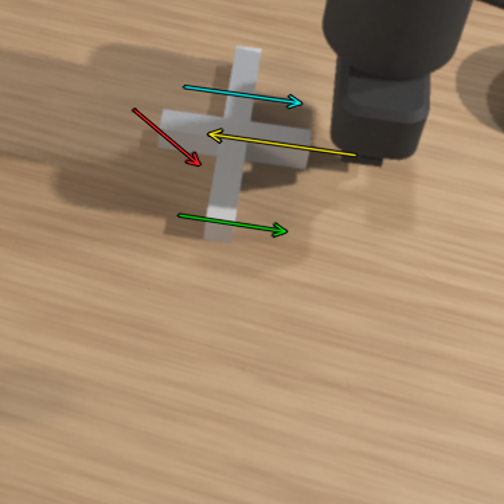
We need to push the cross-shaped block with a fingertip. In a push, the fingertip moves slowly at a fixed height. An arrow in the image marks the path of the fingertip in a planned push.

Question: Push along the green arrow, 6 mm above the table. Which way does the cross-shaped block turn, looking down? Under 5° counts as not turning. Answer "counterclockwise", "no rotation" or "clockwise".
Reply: counterclockwise
